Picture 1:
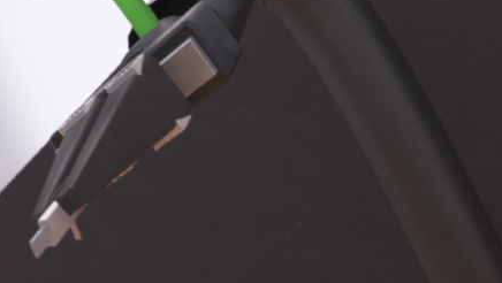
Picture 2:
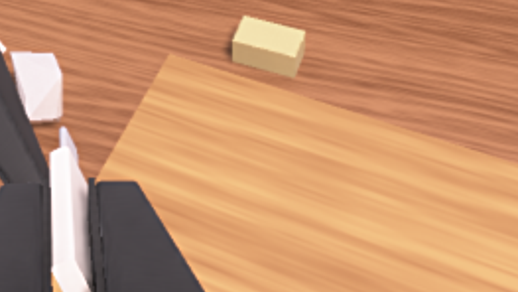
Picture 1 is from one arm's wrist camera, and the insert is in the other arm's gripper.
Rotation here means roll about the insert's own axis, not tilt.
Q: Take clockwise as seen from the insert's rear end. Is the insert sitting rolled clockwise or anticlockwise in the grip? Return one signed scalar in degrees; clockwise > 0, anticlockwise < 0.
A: -22.9
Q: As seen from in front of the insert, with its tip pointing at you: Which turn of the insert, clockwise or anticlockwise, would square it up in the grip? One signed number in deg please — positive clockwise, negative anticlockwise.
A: -22.9
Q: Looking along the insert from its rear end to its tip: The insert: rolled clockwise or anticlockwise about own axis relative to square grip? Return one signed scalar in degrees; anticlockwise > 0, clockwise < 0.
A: +22.9
